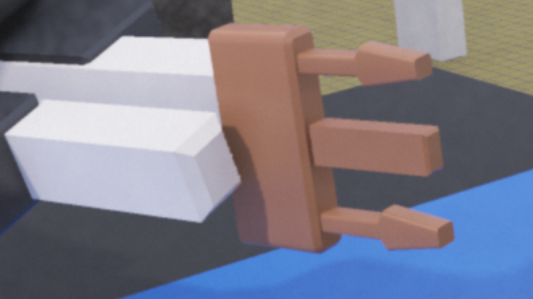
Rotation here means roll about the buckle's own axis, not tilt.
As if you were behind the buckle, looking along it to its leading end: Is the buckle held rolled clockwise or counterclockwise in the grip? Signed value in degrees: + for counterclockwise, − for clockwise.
+16
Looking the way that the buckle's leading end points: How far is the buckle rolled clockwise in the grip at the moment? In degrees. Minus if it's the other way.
-16
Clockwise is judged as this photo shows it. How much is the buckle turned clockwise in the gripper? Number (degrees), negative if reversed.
+16
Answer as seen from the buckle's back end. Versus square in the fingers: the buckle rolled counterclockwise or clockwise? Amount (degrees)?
counterclockwise, 16 degrees
